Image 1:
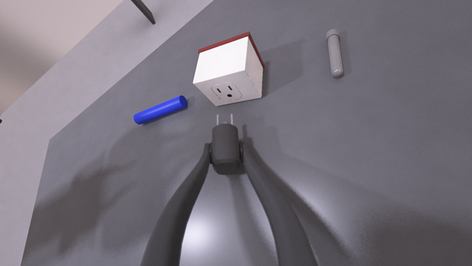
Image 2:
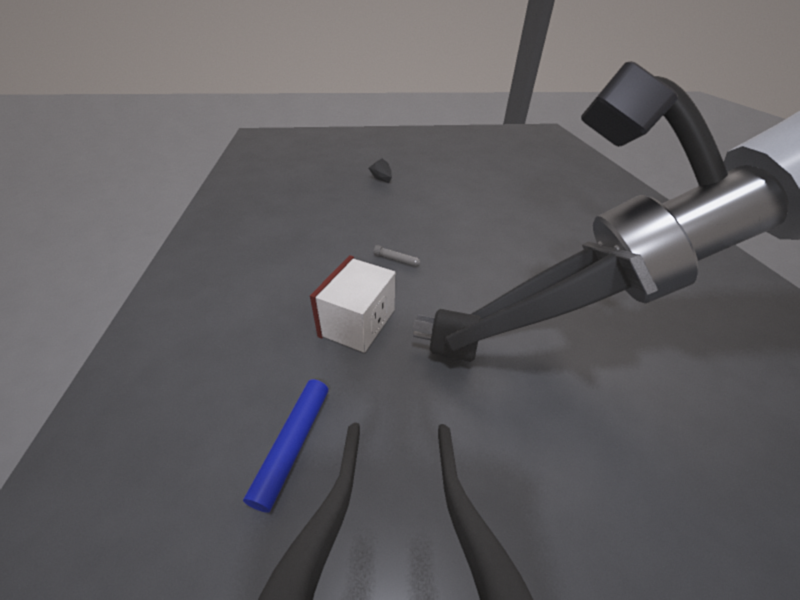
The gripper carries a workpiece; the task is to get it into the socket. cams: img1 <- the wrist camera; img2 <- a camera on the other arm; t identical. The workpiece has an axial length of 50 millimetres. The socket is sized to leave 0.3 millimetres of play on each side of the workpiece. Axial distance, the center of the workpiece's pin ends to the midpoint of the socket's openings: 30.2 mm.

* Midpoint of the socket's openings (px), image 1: [226, 92]
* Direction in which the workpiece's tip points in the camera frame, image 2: [-0.96, -0.18, 0.19]
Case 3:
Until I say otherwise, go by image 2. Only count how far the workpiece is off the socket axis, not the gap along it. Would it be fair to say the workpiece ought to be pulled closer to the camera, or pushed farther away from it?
pulled
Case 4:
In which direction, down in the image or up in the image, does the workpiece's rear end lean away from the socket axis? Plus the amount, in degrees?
8° up
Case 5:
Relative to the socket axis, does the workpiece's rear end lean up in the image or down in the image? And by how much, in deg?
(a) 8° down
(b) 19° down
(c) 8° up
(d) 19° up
c
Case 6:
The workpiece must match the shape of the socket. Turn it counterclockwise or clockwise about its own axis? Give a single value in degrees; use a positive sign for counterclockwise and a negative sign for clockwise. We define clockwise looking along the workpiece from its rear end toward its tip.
24
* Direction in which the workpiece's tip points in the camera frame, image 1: [-0.05, -0.87, 0.49]
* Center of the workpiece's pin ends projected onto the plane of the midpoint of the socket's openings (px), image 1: [228, 92]
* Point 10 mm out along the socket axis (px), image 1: [225, 100]
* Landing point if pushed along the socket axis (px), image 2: [380, 314]
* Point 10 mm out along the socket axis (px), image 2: [390, 319]
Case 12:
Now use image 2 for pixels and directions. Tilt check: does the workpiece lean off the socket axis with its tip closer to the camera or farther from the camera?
Closer
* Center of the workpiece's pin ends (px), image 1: [225, 118]
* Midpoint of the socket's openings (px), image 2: [379, 315]
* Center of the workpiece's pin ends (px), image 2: [414, 326]
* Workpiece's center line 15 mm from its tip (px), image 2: [433, 330]
